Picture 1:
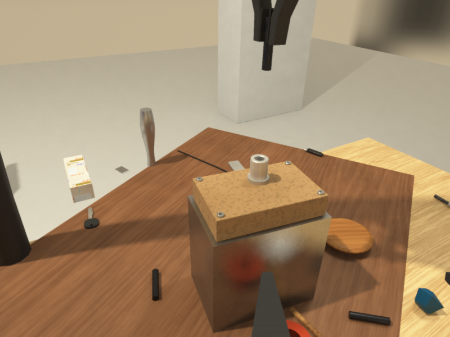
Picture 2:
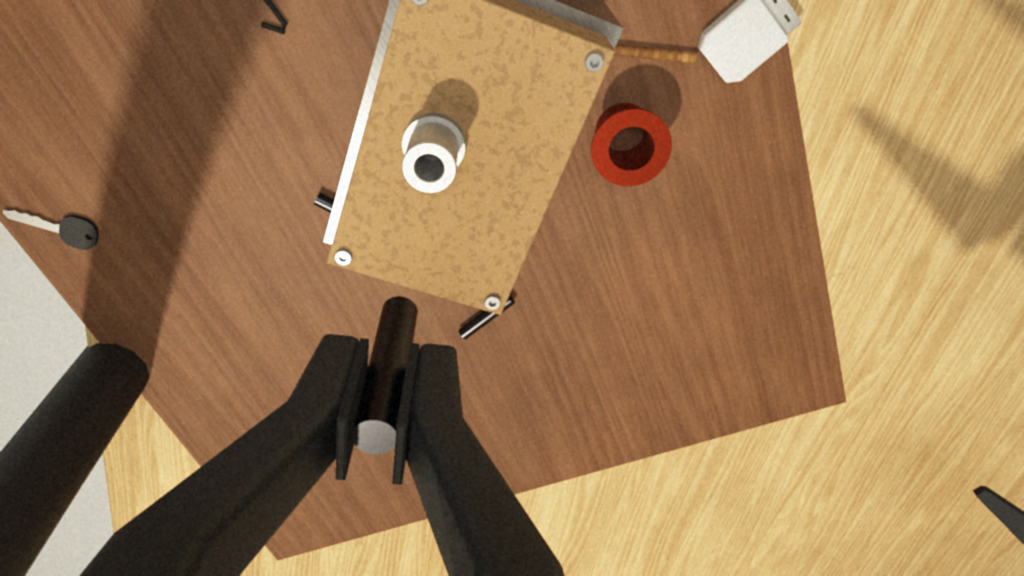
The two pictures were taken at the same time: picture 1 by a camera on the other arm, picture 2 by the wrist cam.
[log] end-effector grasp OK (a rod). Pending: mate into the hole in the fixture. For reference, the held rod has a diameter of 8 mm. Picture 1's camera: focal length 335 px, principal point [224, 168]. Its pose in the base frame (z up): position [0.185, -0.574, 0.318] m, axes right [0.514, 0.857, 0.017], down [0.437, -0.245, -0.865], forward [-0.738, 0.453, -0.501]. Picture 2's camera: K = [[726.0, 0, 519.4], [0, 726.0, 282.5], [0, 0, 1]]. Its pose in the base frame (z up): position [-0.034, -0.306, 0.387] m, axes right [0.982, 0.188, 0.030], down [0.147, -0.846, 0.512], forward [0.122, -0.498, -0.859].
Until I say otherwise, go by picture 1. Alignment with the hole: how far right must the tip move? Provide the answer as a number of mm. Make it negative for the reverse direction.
0
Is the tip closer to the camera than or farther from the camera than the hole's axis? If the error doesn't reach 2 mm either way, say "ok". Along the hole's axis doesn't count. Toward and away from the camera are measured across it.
ok
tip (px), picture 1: [266, 69]
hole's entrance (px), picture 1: [259, 158]
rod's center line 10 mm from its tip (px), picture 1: [267, 57]
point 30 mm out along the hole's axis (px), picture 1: [261, 129]
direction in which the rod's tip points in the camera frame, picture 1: [-0.02, 0.86, 0.50]
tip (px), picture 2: [399, 311]
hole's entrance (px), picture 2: [429, 168]
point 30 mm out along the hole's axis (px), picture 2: [421, 207]
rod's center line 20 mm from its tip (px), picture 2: [389, 365]
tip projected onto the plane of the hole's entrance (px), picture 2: [429, 169]
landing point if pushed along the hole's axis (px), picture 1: [259, 158]
